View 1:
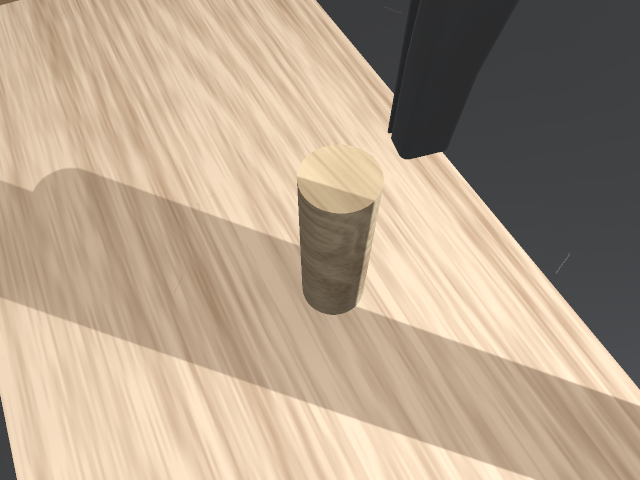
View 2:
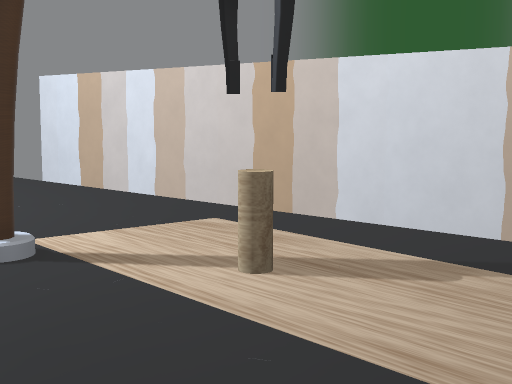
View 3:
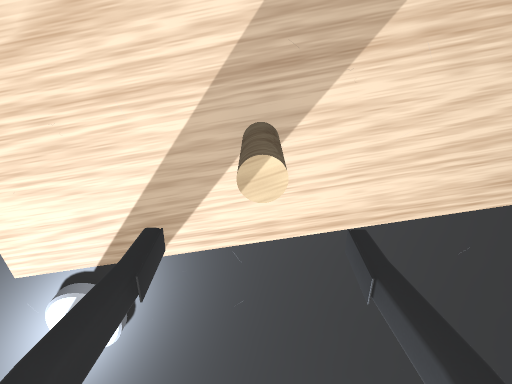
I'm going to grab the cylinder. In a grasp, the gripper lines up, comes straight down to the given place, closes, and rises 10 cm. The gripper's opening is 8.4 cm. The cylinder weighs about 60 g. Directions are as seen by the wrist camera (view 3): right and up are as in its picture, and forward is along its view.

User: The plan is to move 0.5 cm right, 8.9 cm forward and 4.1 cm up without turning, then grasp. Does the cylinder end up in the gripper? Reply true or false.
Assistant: true

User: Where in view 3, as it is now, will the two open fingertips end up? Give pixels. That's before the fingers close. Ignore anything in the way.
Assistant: (205, 165) and (319, 166)

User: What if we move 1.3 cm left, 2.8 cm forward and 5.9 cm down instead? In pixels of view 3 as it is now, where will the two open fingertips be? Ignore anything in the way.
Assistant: (155, 339) and (308, 340)

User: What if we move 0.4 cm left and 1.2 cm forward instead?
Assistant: (163, 235) and (331, 236)

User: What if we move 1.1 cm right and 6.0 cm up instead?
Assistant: (188, 108) and (370, 109)

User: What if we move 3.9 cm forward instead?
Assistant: (183, 229) and (327, 230)

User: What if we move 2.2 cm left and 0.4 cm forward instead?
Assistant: (120, 237) and (298, 239)

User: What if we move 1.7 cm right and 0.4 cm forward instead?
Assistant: (202, 237) and (379, 239)

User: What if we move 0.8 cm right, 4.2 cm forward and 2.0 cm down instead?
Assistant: (197, 261) and (339, 262)
